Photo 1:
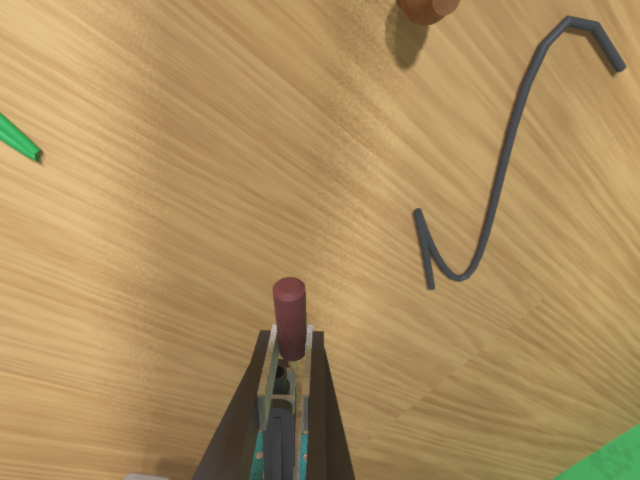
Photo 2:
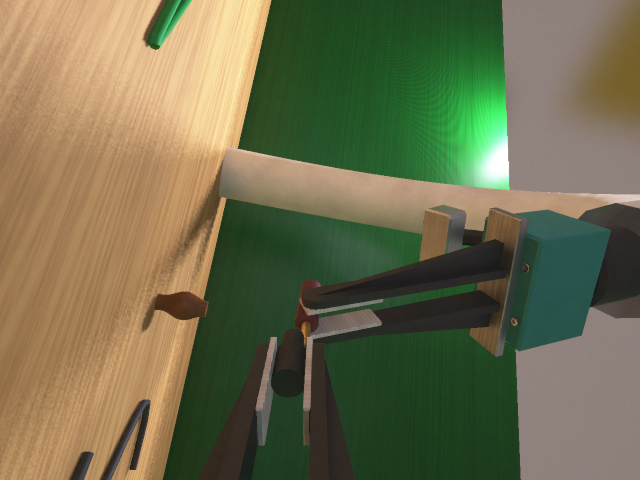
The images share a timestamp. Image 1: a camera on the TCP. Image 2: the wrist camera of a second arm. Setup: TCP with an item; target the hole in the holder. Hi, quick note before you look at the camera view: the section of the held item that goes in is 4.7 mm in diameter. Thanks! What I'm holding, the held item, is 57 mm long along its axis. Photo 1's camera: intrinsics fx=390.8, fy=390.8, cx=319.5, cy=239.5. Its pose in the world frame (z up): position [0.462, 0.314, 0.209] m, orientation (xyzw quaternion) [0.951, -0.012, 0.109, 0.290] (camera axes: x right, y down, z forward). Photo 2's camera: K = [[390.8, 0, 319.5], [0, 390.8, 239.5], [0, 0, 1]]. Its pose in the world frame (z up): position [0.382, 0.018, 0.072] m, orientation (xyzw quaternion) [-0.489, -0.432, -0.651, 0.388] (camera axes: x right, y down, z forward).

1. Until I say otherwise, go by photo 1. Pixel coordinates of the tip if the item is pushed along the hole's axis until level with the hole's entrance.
(294, 380)
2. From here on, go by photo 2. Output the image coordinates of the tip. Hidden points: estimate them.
(303, 345)
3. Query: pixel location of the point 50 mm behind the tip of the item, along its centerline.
(310, 292)
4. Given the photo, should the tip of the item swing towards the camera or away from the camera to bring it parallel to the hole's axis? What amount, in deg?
Towards, 3°
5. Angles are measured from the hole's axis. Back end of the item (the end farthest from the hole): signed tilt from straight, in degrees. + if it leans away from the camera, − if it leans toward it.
-3°
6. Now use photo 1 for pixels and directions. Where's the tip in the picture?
(294, 372)
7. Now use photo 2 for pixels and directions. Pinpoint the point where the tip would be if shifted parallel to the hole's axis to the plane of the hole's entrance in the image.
(303, 354)
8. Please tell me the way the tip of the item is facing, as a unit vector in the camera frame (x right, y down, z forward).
[-0.04, 0.36, -0.93]
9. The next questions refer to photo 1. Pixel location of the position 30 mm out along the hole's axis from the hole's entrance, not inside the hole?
(276, 330)
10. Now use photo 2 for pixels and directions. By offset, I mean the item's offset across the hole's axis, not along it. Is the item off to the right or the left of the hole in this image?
The right
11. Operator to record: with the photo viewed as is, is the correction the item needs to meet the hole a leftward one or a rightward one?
Leftward
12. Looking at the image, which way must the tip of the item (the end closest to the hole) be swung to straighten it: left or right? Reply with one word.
right
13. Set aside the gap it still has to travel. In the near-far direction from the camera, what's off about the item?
It's too far from the camera.
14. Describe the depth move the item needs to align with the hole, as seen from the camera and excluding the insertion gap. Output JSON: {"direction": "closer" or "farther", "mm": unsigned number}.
{"direction": "closer", "mm": 7.8}
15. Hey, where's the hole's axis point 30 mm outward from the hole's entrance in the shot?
(297, 304)
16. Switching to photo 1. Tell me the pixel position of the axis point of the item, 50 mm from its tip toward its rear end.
(289, 297)
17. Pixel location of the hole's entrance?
(277, 371)
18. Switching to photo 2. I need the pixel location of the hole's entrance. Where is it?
(293, 337)
